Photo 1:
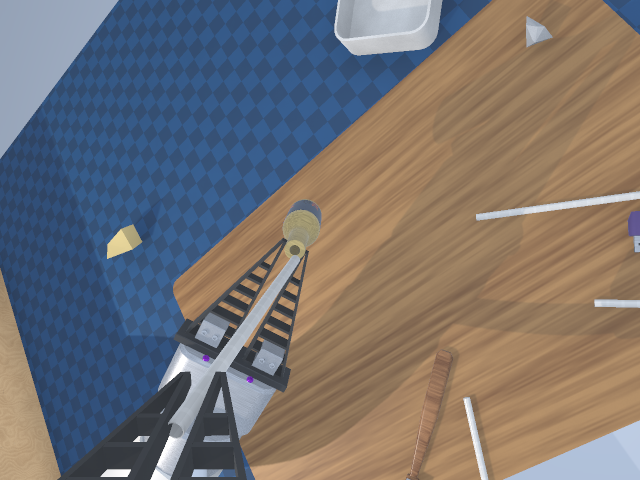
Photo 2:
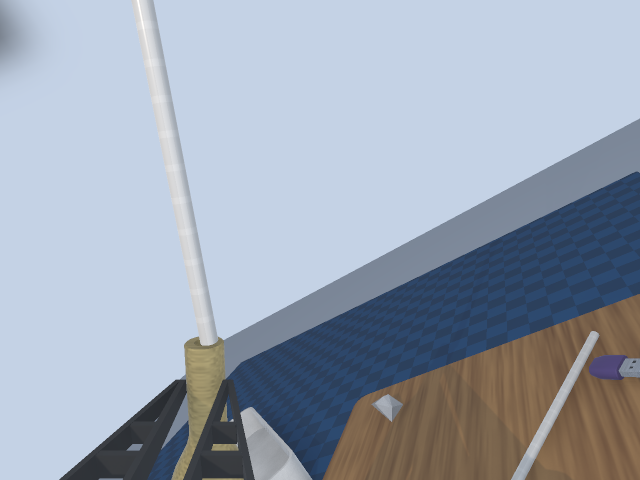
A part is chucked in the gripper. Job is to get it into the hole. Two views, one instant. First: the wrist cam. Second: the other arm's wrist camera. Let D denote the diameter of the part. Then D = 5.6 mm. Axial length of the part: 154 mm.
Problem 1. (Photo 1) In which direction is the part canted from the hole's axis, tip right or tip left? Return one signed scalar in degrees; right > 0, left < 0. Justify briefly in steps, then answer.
Tip at (295, 259)
50 mm back along its center line: (273, 290)
If it were straight, that would be at (286, 291)
The difference has a component of 13.0 px left
At about 2.0 px/mm, that's 13.0 / 2.0 = 6.5 mm
Its tail end leans asin(6.5 / 50) = 7° that way, so its tip points right
So: 7
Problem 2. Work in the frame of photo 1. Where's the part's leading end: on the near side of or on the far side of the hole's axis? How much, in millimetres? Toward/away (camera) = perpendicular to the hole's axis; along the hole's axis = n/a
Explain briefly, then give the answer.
Photo 1: tip at (295, 259), hole at (294, 250)
Photo 2: tip at (209, 341), hole at (204, 342)
Let g be the gap along the axis, d the offset away from photo 1's camera, and s the offset to the right in photo 1
s ≈ 1.9 mm
In photo 1 it looks 5.3 mm out along the axis: 0.31 g + 0.95 d - 0.01 s = 5.3
In photo 2 it looks 0.1 mm out along the axis: 0.93 g - 0.37 d - 0.02 s = 0.1
Solving: g = 2.1 mm, d = 4.9 mm
So: far side, 4.9 mm
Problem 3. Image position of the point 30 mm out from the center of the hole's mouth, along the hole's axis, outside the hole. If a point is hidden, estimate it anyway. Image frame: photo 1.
(289, 266)
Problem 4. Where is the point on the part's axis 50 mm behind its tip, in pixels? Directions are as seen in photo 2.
(178, 184)
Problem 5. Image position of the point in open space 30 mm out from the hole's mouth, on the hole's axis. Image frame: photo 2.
(199, 252)
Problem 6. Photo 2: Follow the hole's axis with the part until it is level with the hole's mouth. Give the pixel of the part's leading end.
(209, 347)
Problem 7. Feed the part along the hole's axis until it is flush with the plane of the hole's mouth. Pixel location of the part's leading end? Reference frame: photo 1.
(295, 258)
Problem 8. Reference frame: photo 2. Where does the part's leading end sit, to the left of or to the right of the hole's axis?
right
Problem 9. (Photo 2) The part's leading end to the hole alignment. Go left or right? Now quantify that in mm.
left, 1.6 mm
